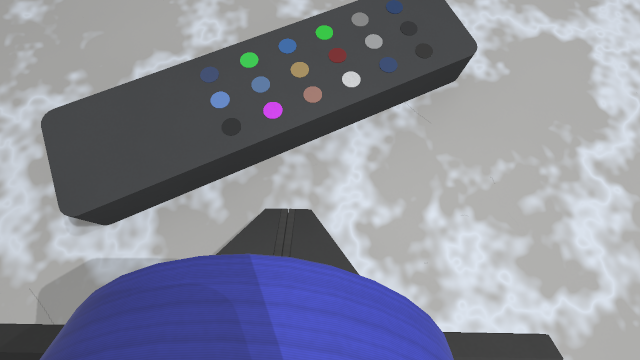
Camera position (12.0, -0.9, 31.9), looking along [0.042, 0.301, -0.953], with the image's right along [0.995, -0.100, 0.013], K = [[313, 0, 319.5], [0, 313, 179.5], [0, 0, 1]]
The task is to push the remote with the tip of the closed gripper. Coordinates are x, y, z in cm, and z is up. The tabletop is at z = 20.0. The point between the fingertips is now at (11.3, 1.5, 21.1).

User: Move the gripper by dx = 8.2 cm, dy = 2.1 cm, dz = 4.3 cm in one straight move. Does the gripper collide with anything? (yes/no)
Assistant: no
